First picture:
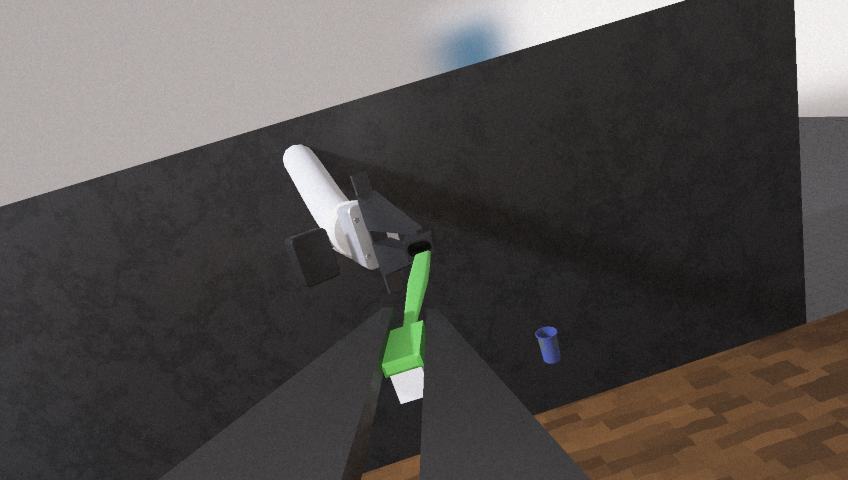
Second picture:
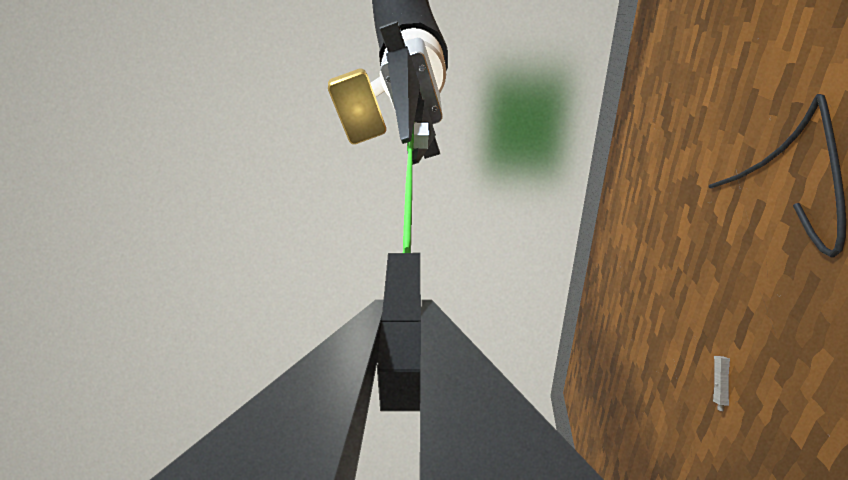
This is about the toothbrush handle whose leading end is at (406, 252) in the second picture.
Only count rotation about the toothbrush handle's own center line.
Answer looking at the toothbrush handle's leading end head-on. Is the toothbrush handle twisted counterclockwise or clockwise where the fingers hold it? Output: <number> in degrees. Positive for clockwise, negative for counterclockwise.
21
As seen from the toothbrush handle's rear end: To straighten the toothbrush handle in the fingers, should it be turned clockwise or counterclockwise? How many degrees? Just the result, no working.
clockwise, 21°
